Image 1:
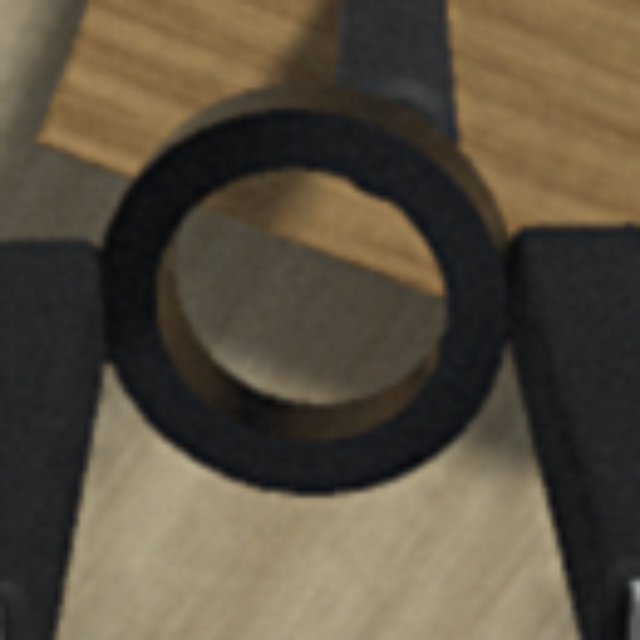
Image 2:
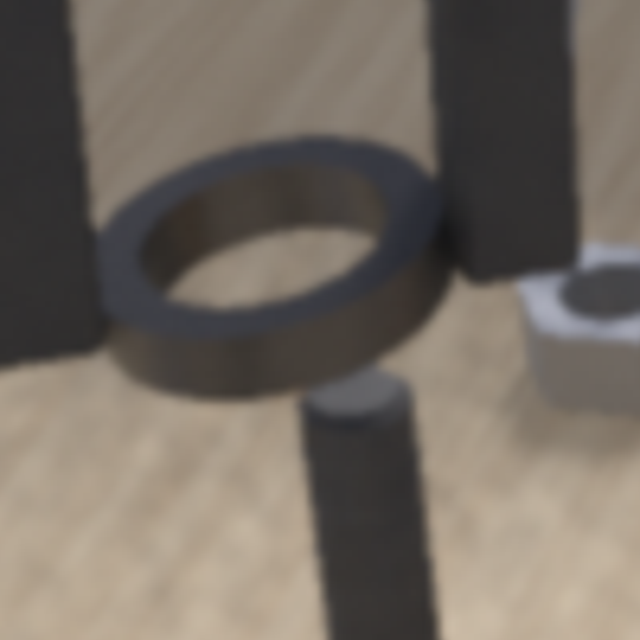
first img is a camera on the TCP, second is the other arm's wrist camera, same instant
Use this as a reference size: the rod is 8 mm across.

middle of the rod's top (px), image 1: [394, 145]
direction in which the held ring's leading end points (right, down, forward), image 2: [0.13, 0.84, 0.52]
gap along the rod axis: 10.6 mm
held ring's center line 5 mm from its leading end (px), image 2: [263, 236]
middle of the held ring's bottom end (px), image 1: [313, 274]
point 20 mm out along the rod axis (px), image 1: [395, 258]
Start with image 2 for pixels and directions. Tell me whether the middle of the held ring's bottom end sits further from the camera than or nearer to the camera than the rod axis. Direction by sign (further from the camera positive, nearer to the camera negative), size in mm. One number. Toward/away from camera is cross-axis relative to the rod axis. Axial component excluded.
-5.0
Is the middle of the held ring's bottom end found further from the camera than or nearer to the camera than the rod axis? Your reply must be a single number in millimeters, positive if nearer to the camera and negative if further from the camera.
5.0
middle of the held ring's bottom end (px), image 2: [280, 300]
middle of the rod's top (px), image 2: [353, 389]
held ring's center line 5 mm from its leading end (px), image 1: [301, 307]
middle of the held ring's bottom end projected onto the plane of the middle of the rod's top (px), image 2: [298, 437]
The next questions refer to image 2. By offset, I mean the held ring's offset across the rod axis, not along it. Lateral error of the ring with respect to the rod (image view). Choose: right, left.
Left
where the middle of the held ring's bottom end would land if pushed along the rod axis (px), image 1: [319, 214]
